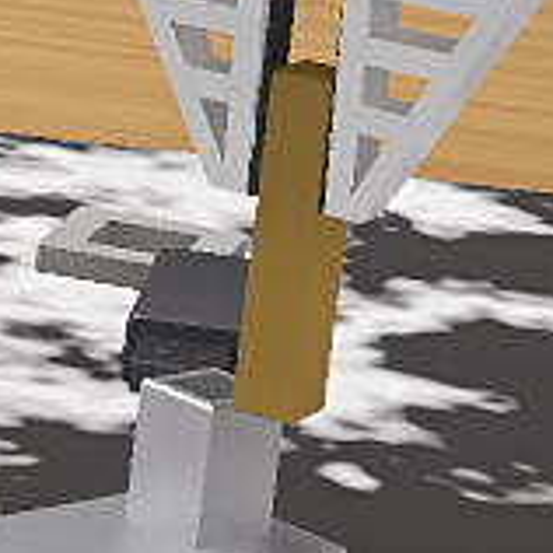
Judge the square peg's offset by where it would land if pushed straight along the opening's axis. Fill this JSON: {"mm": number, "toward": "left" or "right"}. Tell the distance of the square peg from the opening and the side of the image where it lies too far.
{"mm": 7.7, "toward": "right"}

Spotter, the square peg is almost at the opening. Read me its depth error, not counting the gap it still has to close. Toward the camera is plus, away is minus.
+7.2 mm

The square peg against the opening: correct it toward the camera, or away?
away

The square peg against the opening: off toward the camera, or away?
toward the camera
